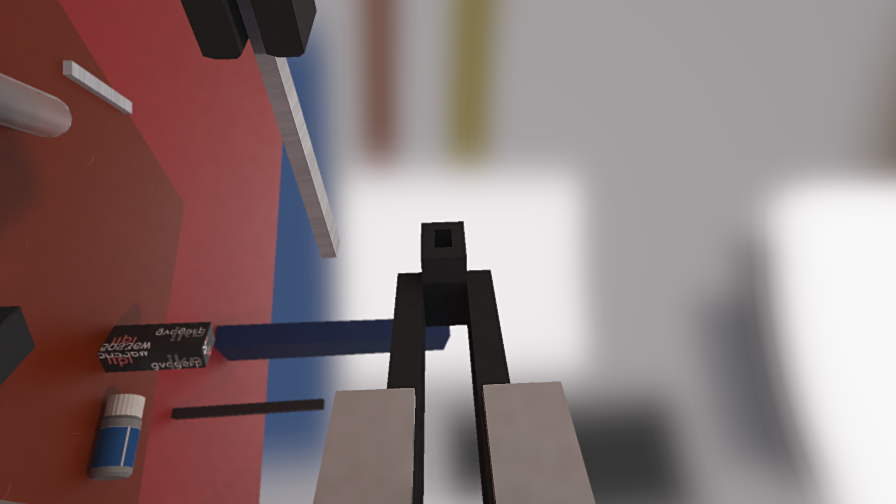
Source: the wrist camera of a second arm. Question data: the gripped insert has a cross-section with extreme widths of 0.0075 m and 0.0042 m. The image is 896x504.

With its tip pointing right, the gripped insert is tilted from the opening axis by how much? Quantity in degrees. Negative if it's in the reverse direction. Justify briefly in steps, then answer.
Tip at [331, 250]
50 mm back along its center line: [278, 80]
If it were straight, that would be at [293, 84]
The difference has a component of 16.7 px left
At about 4.47 px/mm, that's 16.7 / 4.47 = 3.7 mm
Its back end leans asin(3.7 / 50) = 4° that way, so its tip points right
Answer: 4

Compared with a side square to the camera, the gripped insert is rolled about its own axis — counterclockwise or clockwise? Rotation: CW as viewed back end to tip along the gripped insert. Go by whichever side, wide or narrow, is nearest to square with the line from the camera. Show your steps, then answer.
Across its tip, its midline runs from [324, 250] to [338, 249]
Square to the camera, that would run from [324, 252] to [338, 248]
So it's rolled about 19° clockwise
Answer: Clockwise

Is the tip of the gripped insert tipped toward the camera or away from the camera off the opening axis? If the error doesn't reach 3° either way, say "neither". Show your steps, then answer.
Tip at [331, 250]
50 mm back along its center line: [278, 80]
If it were straight, that would be at [293, 84]
The difference has a component of 6.8 px away from the camera
At about 1.77 px/mm, that's 6.8 / 1.77 = 3.8 mm
Its back end leans asin(3.8 / 50) = 4° that way, so its tip points toward the camera
Answer: Toward
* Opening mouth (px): [442, 238]
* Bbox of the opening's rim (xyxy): [434, 228, 452, 247]
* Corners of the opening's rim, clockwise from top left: [434, 229], [451, 228], [452, 246], [434, 247]
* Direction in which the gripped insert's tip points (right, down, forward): [0.11, 0.79, 0.60]
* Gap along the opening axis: 2.1 mm
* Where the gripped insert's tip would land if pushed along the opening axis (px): [332, 255]
